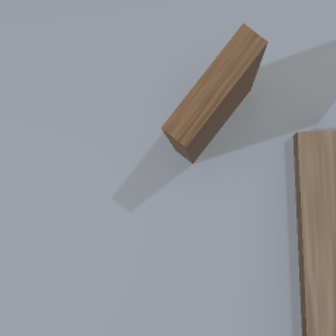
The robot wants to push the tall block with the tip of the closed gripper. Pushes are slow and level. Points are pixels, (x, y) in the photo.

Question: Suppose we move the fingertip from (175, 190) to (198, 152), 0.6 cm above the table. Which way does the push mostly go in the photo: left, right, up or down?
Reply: up

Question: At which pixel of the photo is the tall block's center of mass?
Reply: (213, 105)

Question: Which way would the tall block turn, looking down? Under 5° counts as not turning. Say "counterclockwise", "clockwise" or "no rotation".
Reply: no rotation
